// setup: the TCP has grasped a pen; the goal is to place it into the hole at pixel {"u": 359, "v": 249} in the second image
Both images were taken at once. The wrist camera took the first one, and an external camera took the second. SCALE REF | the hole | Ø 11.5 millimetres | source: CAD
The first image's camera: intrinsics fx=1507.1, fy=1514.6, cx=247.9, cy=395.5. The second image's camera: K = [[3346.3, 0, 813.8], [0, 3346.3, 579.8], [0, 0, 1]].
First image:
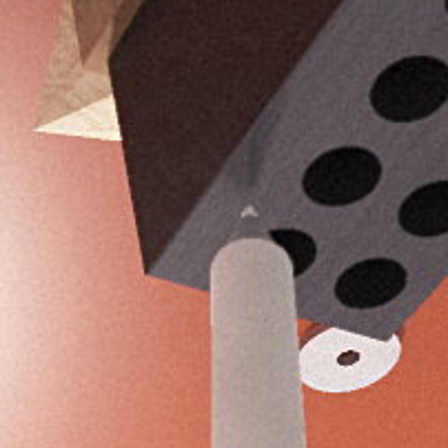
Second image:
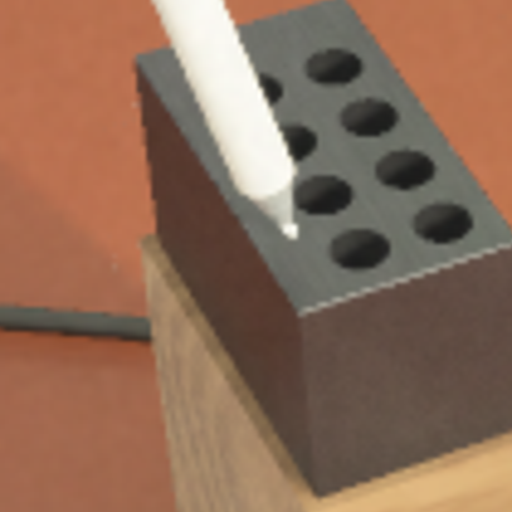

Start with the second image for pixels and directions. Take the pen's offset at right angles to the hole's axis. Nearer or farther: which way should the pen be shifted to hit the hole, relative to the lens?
Nearer
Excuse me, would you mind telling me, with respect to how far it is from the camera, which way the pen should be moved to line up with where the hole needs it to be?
Nearer the camera
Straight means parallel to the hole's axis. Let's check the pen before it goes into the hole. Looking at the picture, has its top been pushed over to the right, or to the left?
Left
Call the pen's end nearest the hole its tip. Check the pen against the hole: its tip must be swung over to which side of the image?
Left
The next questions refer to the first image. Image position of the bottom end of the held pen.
[249, 209]
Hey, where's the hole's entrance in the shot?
[278, 256]
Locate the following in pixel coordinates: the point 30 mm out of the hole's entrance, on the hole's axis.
[319, 416]
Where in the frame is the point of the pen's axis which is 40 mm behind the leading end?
[257, 394]
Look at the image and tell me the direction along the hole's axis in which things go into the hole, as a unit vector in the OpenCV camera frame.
[-0.17, -0.78, 0.61]
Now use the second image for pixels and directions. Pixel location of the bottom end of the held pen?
[291, 235]
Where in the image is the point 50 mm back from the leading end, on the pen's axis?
[200, 30]
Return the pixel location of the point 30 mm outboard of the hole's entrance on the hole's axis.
[349, 124]
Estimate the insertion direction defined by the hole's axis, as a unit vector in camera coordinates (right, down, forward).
[-0.04, 0.67, 0.74]
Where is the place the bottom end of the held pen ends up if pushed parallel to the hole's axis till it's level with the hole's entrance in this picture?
[292, 241]
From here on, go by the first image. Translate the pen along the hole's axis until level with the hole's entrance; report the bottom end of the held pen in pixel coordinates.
[247, 202]
